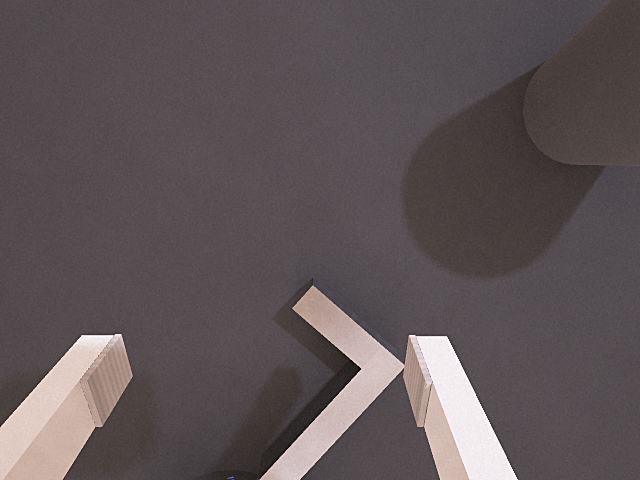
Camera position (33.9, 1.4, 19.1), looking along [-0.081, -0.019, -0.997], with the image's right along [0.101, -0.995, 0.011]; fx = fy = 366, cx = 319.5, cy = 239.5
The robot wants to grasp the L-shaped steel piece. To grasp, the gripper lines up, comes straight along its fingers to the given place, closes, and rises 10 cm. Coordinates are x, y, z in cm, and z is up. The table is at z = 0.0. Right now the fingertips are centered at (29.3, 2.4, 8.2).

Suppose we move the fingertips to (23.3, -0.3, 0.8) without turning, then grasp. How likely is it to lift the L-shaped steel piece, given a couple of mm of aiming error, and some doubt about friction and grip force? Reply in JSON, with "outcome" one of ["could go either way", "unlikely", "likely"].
{"outcome": "likely"}

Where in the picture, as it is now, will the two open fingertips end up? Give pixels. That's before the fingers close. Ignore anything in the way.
(245, 414) and (408, 414)

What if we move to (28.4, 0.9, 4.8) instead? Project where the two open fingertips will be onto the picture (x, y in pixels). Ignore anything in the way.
(208, 345) and (420, 346)

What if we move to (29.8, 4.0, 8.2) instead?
(78, 333) and (358, 334)

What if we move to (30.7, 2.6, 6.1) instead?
(154, 293) and (391, 294)

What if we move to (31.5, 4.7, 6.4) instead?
(92, 266) and (337, 267)

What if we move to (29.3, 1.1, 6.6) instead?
(190, 340) and (433, 341)

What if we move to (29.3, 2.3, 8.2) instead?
(133, 355) and (410, 356)
